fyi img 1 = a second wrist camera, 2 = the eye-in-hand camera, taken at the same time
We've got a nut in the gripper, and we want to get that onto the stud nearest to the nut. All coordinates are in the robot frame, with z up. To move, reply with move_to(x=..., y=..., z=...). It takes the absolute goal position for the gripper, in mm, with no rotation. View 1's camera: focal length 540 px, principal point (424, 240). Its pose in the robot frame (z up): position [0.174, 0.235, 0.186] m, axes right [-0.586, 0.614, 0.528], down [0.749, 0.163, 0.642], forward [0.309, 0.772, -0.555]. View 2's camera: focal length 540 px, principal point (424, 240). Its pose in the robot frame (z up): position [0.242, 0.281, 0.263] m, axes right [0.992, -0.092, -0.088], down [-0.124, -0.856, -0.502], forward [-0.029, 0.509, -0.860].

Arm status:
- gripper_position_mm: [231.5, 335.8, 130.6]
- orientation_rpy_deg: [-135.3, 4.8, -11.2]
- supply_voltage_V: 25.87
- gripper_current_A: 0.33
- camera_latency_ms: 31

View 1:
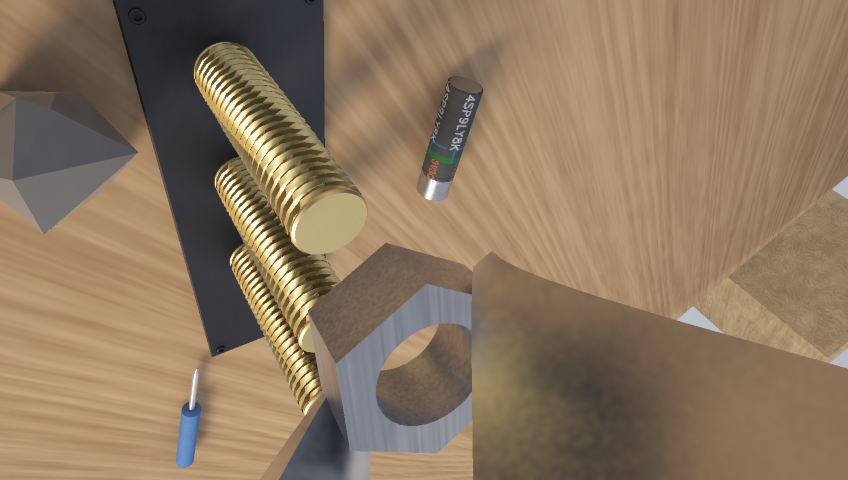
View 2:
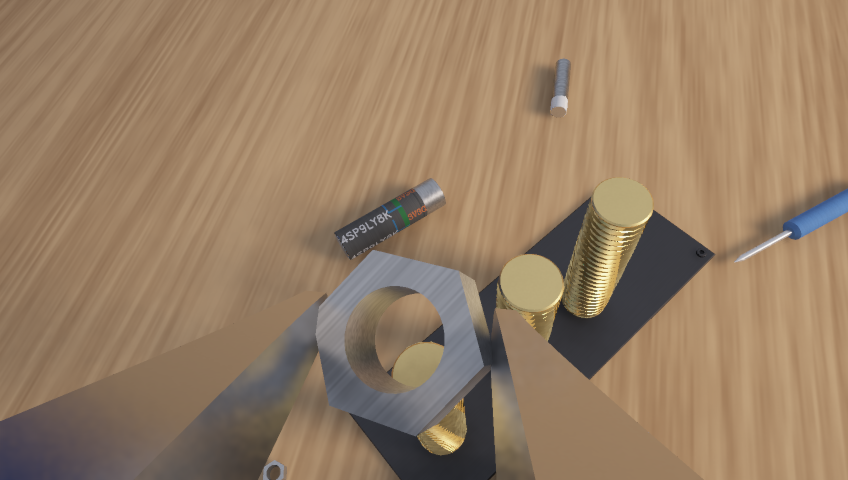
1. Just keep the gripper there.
move_to(x=231.5, y=335.8, z=130.6)
